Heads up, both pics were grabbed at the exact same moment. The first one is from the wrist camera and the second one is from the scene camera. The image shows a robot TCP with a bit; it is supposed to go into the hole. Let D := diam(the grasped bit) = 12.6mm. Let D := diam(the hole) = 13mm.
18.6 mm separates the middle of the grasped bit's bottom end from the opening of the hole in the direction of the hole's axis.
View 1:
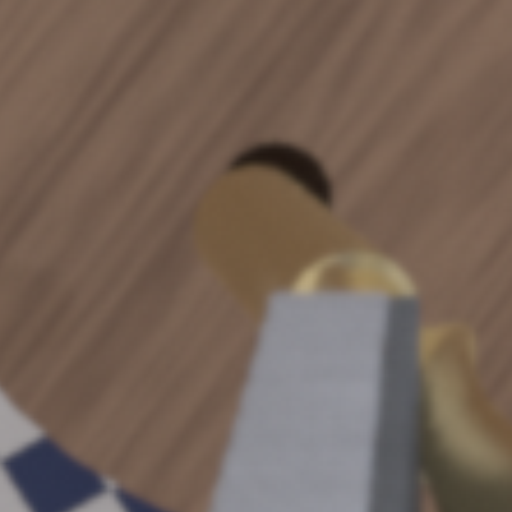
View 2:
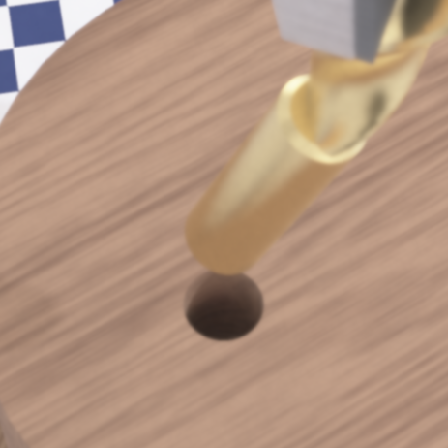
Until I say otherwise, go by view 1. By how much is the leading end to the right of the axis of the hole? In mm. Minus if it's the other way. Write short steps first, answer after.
Leading end at (249, 223), hole at (276, 197)
Gap along the axis ≈ 18.6 mm
Pushed straight in, it lands at (267, 184)
Its miss has a component of 8.2 px to the left
Scale that way ≈ 8.78 px/mm
Offset = 8.2 / 8.78 = 0.9 mm
Final answer: -0.9
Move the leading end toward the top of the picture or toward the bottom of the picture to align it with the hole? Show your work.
Leading end at (249, 223), hole at (276, 197)
Gap along the axis ≈ 18.6 mm
Pushed straight in, it lands at (267, 184)
Its miss has a component of 13.8 px toward the top of the picture
Scale that way ≈ 8.66 px/mm
Offset = 13.8 / 8.66 = 1.6 mm
Final answer: Down
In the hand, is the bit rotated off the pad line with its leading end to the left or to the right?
Left
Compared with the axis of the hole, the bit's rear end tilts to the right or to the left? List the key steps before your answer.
Leading end at (249, 223)
50 mm back along its center line: (377, 346)
If it were straight, that would be at (183, 365)
The difference has a component of 190.5 px to the right
At about 11.79 px/mm, that's 190.5 / 11.79 = 16.2 mm
Its rear end leans asin(16.2 / 50) = 19° that way, so its leading end points to the left
Final answer: Right
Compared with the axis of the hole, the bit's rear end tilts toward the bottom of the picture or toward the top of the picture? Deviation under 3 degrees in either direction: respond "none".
none
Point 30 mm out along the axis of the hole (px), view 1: (246, 266)
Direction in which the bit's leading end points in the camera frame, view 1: [-0.30, -0.07, 0.95]
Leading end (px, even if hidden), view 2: (222, 238)
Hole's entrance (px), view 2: (223, 304)
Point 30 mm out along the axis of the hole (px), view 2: (224, 211)
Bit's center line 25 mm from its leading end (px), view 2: (278, 170)
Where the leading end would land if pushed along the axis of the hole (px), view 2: (221, 294)
